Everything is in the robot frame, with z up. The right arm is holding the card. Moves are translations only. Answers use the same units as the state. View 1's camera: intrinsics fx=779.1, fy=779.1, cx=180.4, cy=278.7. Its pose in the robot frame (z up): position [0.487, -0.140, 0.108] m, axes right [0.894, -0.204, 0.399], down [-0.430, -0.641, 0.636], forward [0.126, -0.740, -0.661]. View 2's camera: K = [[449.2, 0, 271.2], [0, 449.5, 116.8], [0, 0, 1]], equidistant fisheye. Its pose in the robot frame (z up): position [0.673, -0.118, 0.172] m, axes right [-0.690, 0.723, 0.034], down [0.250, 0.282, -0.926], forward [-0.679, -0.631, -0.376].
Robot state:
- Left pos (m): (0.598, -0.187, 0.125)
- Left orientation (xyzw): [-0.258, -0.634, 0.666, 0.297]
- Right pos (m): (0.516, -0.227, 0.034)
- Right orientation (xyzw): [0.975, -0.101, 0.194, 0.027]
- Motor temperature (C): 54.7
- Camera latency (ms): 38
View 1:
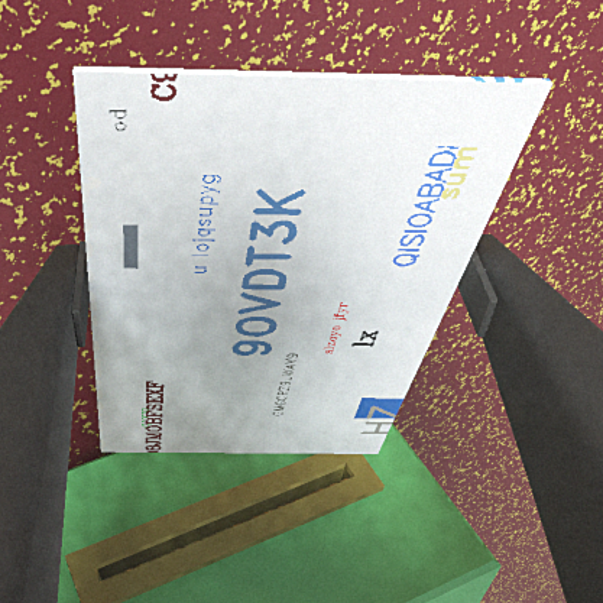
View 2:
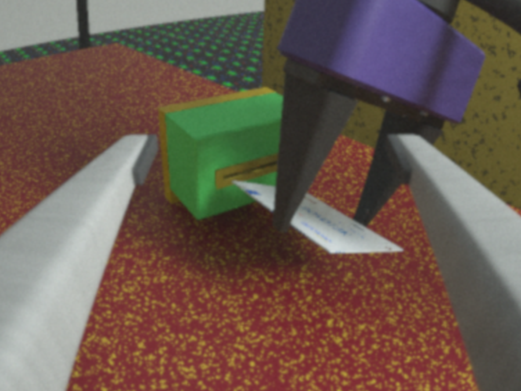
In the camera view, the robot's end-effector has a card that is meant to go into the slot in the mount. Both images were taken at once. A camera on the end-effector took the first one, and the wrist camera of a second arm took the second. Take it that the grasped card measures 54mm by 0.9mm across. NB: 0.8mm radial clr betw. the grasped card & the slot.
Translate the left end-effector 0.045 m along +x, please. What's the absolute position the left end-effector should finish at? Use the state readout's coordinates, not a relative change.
(0.643, -0.187, 0.125)
